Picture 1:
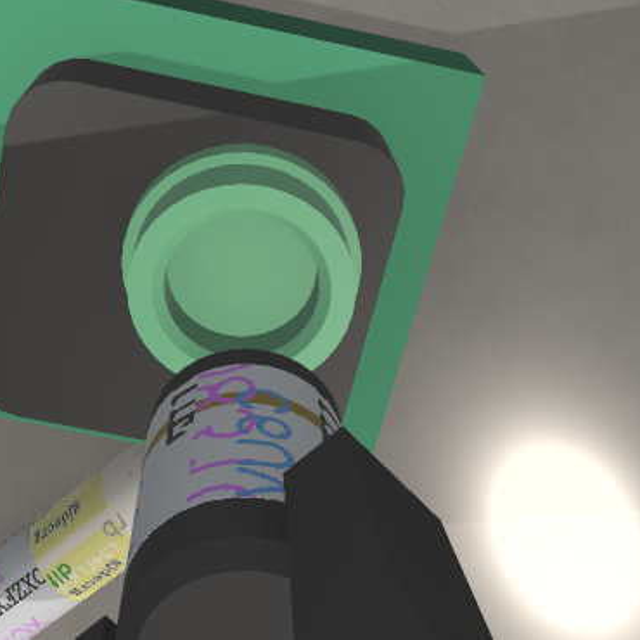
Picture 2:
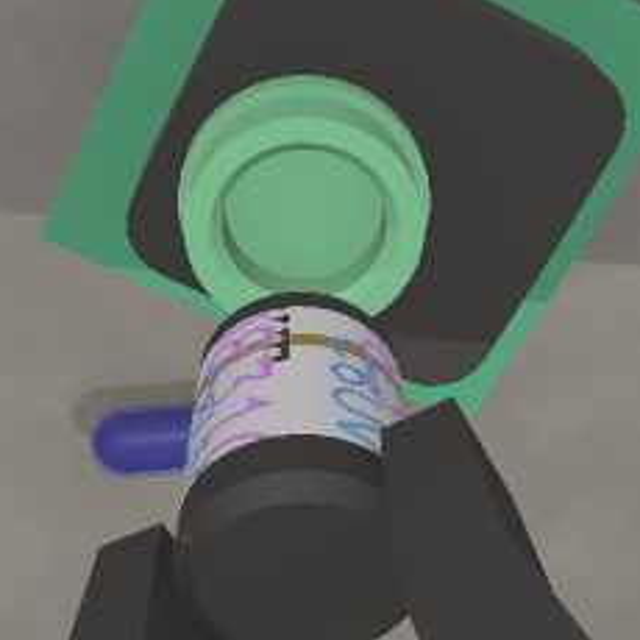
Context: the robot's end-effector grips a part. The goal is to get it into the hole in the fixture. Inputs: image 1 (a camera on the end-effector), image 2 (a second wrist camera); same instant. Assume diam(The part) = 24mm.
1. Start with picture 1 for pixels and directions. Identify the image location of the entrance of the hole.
(241, 292)

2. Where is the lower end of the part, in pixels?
(245, 425)

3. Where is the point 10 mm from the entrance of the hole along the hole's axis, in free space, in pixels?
(241, 320)

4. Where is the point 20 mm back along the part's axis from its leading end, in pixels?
(245, 528)

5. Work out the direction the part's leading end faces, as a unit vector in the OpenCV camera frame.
[0.00, -0.32, 0.95]

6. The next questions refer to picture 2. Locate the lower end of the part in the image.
(299, 371)

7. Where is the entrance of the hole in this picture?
(304, 231)

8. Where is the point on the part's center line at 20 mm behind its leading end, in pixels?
(300, 468)

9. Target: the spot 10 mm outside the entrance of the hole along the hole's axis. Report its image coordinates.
(304, 259)

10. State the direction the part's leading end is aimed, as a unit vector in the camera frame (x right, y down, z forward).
[-0.01, -0.30, 0.95]

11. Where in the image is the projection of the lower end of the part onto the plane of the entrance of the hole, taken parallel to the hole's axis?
(299, 233)

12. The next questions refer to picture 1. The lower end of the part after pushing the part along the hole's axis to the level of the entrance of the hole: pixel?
(245, 289)
